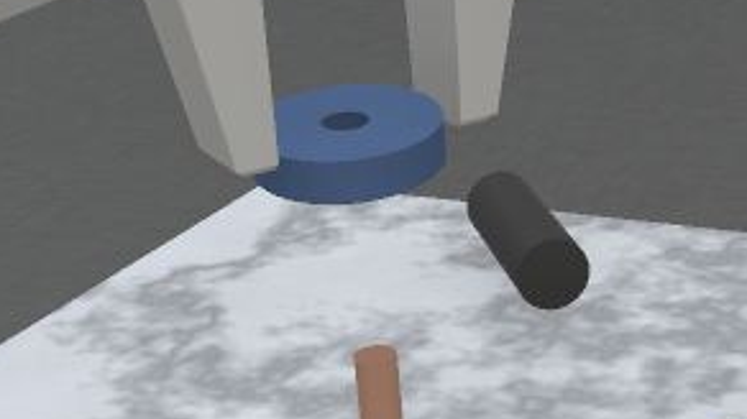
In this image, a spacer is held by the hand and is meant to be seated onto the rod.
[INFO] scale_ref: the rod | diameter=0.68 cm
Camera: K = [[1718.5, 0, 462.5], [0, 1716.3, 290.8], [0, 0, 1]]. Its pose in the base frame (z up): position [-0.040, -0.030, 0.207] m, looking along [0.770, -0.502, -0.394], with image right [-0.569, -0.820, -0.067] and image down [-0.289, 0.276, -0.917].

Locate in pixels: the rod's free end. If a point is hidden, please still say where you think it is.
(375, 354)
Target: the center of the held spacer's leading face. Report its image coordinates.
(349, 163)
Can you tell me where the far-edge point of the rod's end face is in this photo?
(374, 345)
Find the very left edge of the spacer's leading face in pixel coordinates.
(252, 172)
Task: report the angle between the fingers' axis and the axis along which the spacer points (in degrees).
5.1 deg
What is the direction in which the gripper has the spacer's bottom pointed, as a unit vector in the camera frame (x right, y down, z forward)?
[0.06, 0.88, 0.47]
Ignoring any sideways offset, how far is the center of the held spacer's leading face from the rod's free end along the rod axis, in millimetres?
31.0 mm
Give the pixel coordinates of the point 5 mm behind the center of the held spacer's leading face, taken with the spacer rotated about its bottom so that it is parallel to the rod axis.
(346, 131)
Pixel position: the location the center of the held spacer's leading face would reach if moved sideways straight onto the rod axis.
(357, 165)
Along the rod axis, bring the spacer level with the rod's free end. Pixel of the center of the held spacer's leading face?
(368, 351)
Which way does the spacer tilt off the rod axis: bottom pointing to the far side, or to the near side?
far side
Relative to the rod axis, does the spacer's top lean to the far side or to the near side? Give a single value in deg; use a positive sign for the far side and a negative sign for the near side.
-5.1
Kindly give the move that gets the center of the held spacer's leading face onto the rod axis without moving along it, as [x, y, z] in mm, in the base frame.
[-1.7, -0.3, 0.0]
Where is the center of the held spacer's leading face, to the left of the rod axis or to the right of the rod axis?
left
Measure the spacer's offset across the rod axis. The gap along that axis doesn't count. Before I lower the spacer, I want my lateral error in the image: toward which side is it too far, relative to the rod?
The left.
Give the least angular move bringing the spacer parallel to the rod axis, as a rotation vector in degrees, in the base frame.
[3, 4, 0]
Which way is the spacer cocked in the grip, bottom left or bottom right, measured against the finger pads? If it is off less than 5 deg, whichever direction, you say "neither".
neither
